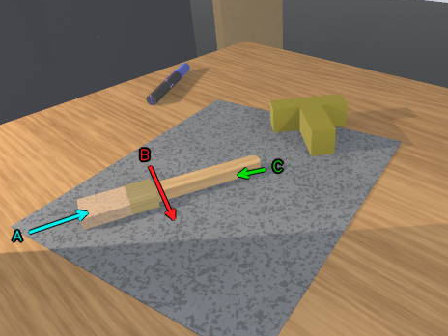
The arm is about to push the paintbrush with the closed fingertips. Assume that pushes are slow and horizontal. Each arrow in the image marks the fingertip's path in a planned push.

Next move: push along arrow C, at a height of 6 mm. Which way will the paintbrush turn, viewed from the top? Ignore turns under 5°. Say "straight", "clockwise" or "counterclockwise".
straight
